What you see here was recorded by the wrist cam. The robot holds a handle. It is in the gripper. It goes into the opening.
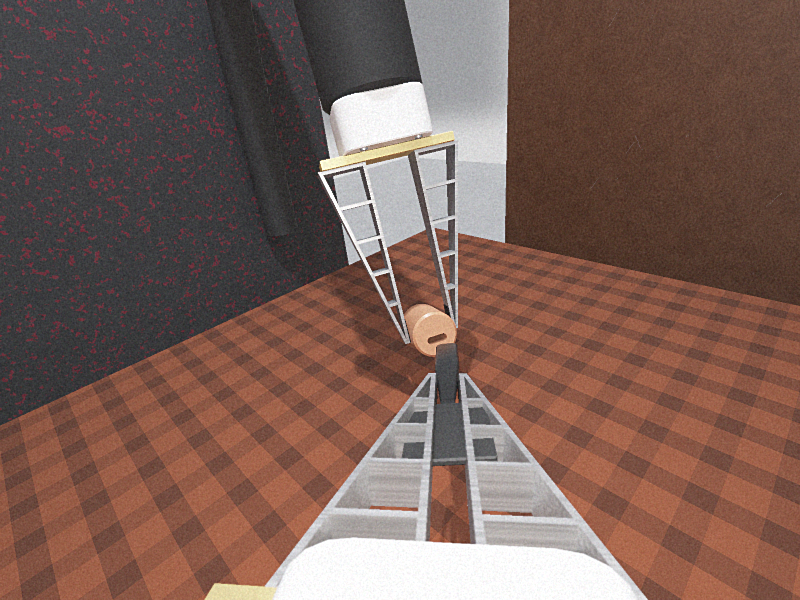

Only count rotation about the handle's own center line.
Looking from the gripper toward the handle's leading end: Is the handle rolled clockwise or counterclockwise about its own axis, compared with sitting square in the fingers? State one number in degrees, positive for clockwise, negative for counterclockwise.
-5
